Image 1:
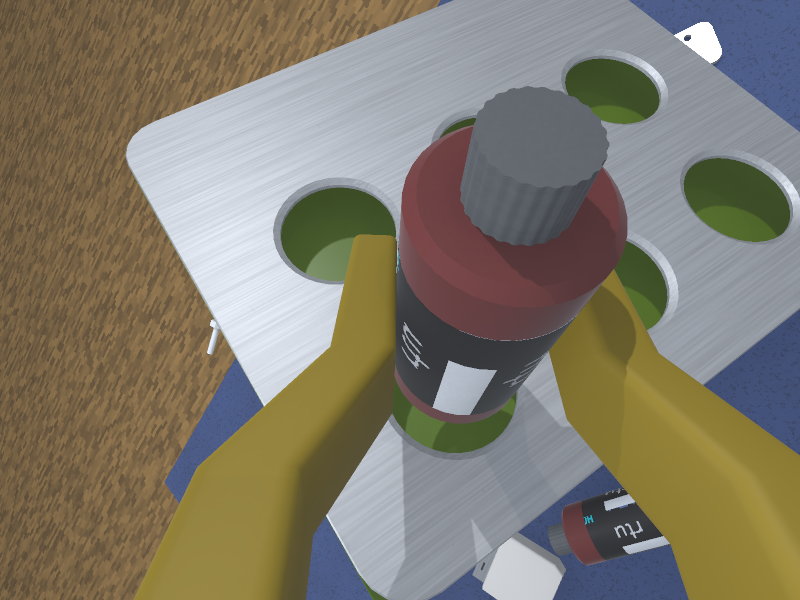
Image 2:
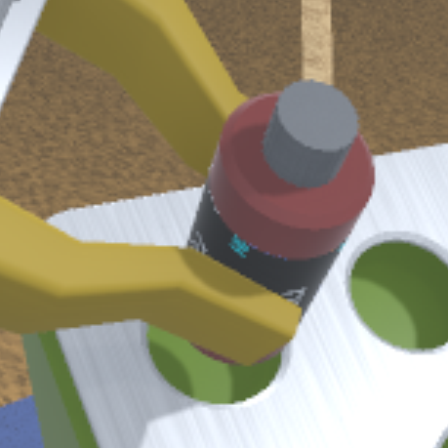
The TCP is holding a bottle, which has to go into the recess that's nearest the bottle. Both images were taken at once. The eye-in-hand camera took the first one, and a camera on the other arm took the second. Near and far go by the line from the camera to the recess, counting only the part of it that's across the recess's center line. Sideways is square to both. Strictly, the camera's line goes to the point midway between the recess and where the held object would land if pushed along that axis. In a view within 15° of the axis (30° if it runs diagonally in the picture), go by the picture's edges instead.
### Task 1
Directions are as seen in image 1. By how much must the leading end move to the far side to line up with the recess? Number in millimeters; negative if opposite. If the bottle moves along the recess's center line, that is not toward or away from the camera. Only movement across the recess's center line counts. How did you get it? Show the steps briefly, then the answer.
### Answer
Image 1: leading end at (455, 361), recess at (452, 383)
Image 2: leading end at (233, 311), recess at (217, 339)
Let g be the gap along the axis, d the offset away from image 1's camera, and s the offset to the right in image 1
s ≈ -1.4 mm
In image 1 it looks 5.4 mm out along the axis: 0.33 g + 0.94 d + 0.01 s = 5.4
In image 2 it looks 8.1 mm out along the axis: 0.48 g - 0.24 d - 0.84 s = 8.1
Solving: g = 14.7 mm, d = 0.6 mm
=> -0.6
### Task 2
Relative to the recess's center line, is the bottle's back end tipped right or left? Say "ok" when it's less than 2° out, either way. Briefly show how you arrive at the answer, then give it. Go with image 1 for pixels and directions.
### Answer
Leading end at (455, 361)
50 mm back along its center line: (493, 259)
If it were straight, that would be at (494, 260)
The difference has a component of 0.5 px left
At about 5.98 px/mm, that's 0.5 / 5.98 = 0.1 mm
Its back end leans asin(0.1 / 50) = 0° that way
=> ok
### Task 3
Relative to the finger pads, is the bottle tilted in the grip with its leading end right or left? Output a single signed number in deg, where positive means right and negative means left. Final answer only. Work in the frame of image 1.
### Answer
0
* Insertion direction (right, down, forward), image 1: [-0.04, 0.45, 0.89]
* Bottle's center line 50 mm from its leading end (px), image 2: (281, 201)
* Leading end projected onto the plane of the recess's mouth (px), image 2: (222, 336)
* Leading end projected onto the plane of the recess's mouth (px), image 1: (448, 379)
